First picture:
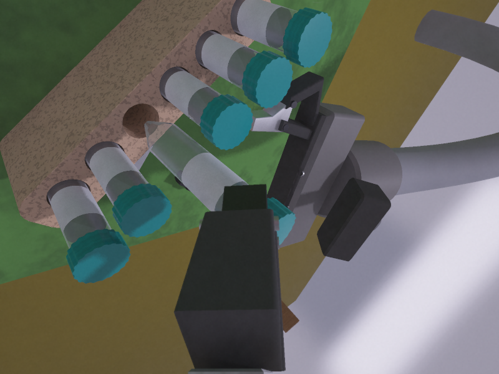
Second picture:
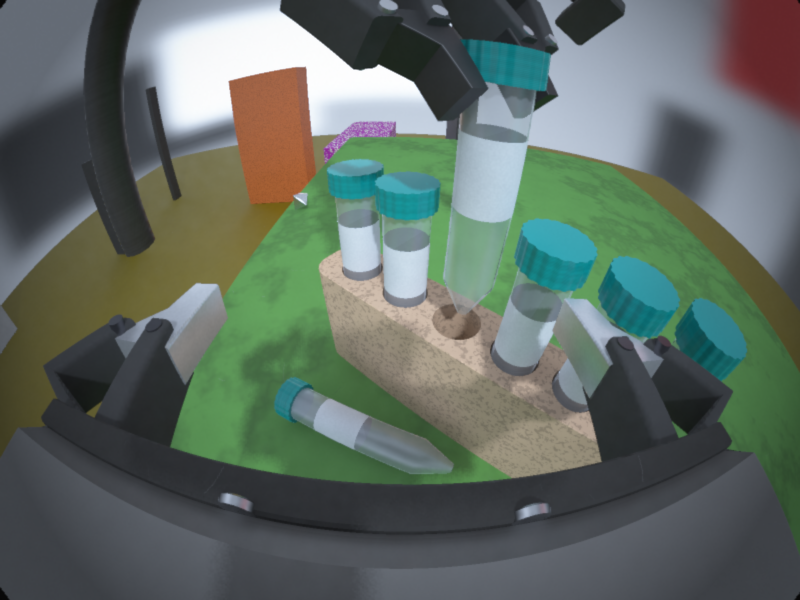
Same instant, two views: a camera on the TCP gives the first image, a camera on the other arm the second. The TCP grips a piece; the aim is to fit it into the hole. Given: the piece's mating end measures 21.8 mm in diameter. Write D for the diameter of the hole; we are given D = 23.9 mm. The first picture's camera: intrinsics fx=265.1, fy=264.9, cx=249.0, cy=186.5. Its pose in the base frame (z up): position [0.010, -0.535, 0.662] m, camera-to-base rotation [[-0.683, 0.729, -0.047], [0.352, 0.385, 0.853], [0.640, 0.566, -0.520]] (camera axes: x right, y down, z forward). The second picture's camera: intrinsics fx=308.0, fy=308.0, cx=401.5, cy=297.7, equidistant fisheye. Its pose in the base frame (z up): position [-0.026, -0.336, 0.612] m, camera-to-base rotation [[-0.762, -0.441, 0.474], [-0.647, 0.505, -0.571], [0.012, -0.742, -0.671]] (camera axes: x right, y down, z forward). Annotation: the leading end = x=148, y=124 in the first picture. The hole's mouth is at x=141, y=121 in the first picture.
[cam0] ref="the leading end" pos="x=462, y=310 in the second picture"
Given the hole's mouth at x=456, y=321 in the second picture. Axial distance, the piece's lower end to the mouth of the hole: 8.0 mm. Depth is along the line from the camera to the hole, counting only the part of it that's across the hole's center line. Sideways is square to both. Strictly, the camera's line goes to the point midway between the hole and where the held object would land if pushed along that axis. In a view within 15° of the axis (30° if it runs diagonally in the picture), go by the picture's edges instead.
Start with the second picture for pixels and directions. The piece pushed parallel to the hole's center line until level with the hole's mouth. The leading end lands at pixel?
x=459, y=322

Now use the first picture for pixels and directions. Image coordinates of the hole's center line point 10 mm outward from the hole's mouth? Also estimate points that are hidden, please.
x=148, y=128

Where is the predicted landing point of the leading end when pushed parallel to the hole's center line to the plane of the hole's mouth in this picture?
x=142, y=119

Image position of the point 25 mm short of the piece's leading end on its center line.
x=169, y=144

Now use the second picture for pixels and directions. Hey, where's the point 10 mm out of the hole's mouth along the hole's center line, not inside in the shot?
x=459, y=306

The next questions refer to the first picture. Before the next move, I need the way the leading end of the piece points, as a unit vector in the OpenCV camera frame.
[-0.68, -0.56, 0.47]

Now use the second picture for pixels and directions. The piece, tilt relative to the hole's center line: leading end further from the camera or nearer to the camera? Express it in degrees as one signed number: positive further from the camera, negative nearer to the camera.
3.5

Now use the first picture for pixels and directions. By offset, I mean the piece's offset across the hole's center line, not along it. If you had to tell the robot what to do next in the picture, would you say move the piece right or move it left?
I'd say move it left.
